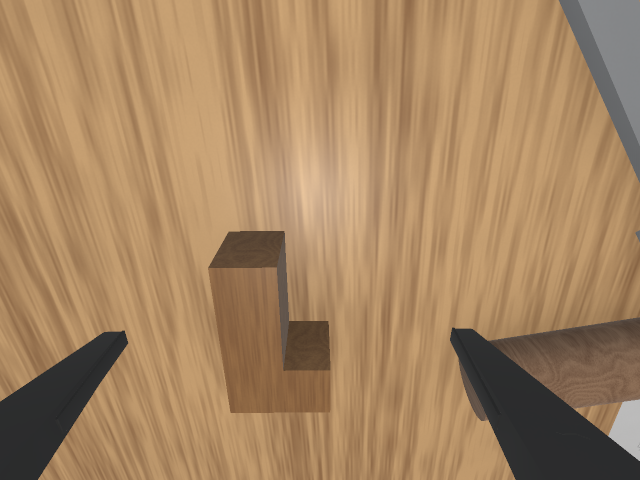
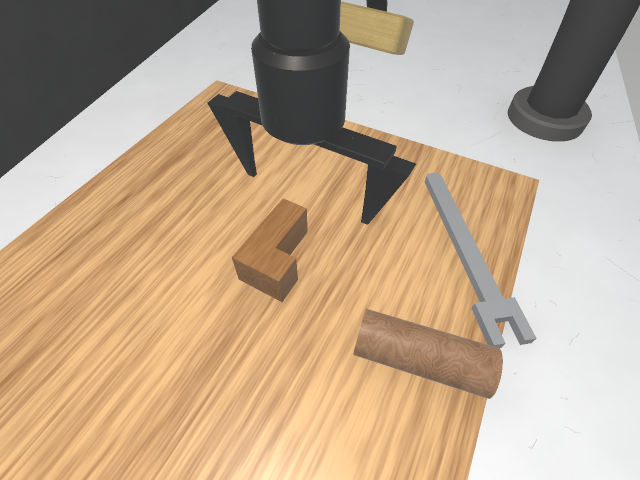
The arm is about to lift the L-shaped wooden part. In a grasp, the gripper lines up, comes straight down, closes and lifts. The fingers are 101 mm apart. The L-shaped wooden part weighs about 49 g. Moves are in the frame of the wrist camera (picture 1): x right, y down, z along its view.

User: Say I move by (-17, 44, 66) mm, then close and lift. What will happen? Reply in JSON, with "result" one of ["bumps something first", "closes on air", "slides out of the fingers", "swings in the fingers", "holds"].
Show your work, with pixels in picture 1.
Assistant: Open fingertips: (164, 389) and (368, 387)
Their height above the table: 18 mm
Way in: clear.
The fingers overlap it by 16 mm from their tips.
They meet a corner or a slope.
That's too steep for friction to hold.
Answer: {"result": "slides out of the fingers"}
